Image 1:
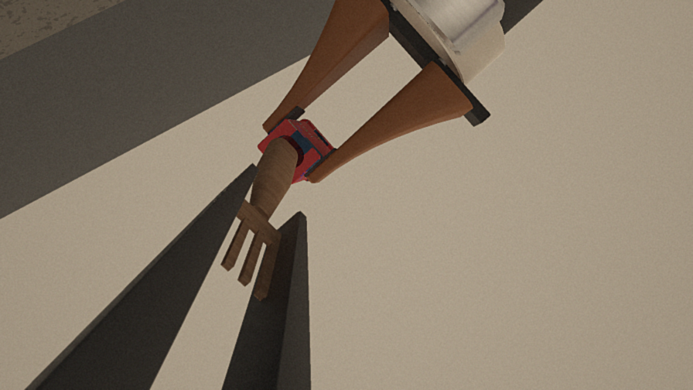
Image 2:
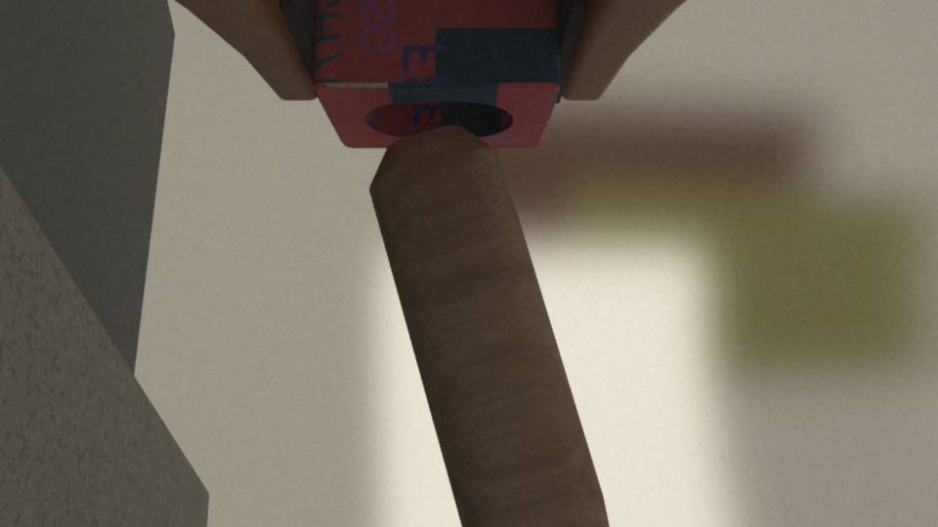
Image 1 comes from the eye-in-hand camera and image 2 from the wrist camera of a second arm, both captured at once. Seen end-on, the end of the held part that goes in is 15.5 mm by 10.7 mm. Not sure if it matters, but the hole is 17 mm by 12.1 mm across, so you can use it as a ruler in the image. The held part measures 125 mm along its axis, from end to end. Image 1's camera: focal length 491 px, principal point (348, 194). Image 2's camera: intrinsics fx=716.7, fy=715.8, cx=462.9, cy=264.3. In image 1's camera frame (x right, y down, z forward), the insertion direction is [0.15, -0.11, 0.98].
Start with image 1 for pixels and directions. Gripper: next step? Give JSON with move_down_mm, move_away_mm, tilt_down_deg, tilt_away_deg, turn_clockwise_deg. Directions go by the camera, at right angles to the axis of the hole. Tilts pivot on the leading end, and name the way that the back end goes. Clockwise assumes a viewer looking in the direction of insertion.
{"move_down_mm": 0.7, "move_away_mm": -1.8, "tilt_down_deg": -13, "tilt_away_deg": 10, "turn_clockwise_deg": -1}
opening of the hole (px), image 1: (288, 151)
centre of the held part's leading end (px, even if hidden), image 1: (283, 150)
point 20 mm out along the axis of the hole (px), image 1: (276, 152)
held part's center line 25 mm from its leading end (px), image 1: (278, 164)
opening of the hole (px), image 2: (439, 121)
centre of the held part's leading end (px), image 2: (425, 140)
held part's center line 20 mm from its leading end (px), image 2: (473, 306)
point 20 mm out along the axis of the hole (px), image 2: (438, 295)
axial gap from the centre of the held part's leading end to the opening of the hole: 2 mm
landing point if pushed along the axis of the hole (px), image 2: (425, 124)
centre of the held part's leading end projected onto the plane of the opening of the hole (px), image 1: (284, 150)
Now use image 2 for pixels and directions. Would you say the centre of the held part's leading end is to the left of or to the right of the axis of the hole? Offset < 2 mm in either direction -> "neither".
neither
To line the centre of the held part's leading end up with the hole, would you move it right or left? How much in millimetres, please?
2 mm right
